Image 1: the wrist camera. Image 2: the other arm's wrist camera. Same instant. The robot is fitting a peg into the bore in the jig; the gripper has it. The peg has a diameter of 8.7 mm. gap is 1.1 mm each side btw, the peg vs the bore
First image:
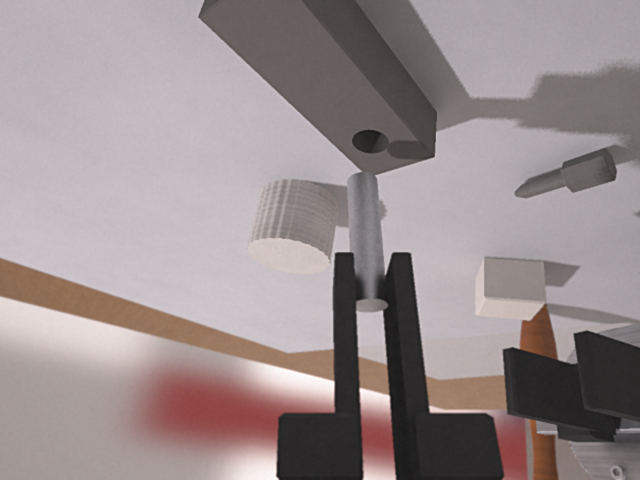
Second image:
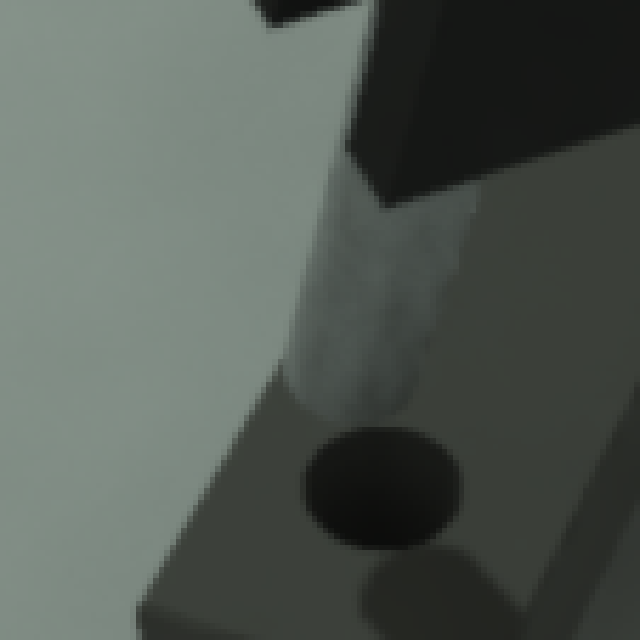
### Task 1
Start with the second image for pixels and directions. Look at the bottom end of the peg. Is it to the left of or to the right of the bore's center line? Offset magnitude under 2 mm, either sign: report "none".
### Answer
Left

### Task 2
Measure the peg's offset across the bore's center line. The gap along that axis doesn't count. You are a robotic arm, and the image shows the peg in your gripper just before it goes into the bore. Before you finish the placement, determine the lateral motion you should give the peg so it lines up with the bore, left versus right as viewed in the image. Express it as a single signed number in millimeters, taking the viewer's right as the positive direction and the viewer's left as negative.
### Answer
+2.4 mm

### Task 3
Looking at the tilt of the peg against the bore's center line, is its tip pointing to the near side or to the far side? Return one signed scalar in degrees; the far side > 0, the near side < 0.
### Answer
+5

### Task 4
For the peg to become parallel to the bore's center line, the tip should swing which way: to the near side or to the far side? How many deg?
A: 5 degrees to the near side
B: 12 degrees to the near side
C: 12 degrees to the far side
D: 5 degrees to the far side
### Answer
A

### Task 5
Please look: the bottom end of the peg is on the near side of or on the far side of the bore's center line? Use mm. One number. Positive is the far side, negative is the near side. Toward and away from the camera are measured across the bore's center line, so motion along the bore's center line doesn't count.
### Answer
-0.4

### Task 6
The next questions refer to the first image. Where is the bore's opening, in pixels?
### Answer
(370, 142)

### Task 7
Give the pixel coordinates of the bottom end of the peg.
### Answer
(362, 181)

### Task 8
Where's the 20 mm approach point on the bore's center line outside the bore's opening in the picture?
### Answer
(363, 199)

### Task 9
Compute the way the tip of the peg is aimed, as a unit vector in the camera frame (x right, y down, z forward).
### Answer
[0.00, -0.86, 0.51]

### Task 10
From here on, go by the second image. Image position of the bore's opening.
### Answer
(383, 487)

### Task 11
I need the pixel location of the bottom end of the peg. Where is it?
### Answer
(350, 368)

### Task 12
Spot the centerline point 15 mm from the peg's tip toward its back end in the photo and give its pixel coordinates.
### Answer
(393, 221)

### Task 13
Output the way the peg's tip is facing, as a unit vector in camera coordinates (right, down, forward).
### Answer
[-0.10, 0.44, 0.89]

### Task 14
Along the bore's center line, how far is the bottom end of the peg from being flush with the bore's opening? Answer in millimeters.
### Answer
12.6 mm

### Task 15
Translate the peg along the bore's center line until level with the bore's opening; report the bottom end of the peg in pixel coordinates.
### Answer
(346, 491)

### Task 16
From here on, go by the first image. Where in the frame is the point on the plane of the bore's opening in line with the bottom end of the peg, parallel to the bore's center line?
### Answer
(366, 146)

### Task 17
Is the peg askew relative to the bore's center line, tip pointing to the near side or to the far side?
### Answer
Far side

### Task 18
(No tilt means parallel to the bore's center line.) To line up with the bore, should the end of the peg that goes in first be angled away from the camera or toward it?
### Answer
toward

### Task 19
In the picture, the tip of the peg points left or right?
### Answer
left

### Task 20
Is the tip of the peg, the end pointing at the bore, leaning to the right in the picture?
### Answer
No
